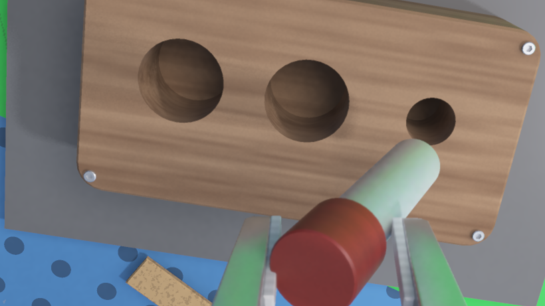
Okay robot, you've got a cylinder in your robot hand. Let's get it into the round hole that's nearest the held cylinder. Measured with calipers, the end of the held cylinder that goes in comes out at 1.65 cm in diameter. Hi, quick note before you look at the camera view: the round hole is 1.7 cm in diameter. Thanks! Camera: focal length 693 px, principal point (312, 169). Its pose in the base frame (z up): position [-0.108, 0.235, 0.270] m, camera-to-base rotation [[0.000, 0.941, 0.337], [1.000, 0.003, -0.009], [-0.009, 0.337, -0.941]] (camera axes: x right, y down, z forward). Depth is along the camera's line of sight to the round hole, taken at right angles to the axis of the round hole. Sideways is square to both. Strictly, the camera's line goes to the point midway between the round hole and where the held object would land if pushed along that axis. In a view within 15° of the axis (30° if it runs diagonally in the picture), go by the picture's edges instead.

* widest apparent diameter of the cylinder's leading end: 53 px
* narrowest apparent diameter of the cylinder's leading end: 48 px

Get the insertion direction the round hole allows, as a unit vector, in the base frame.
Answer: [0.00, 0.00, -1.00]
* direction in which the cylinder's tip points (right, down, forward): [0.42, -0.32, 0.85]

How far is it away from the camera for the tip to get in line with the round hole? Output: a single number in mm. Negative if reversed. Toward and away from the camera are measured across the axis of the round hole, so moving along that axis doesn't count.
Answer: -1.9

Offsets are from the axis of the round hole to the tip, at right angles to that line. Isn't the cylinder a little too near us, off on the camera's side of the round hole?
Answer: No

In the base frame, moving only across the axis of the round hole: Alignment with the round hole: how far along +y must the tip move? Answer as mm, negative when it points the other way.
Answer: 8.7

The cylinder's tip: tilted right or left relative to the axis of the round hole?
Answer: right

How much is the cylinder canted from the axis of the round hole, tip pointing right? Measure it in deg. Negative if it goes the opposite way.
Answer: 22.0
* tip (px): (414, 164)
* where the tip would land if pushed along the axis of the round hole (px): (404, 139)
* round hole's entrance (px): (430, 121)

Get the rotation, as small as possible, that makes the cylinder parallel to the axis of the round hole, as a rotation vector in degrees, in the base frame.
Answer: [-24, -1, 0]
